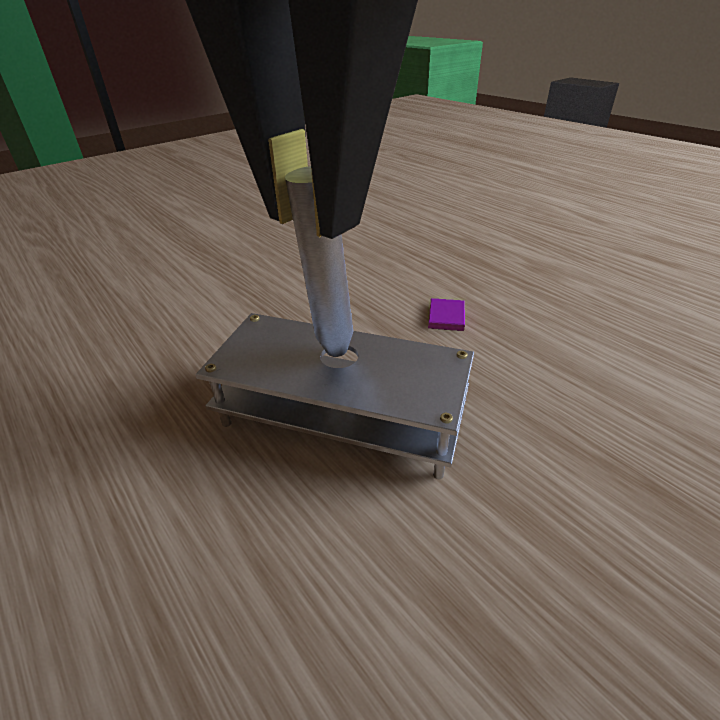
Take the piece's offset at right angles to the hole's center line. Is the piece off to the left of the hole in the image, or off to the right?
It's off to the left.

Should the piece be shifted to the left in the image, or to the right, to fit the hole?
It should be shifted to the right.

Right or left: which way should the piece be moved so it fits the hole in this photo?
right

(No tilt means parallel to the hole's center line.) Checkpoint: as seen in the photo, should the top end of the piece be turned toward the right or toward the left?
right
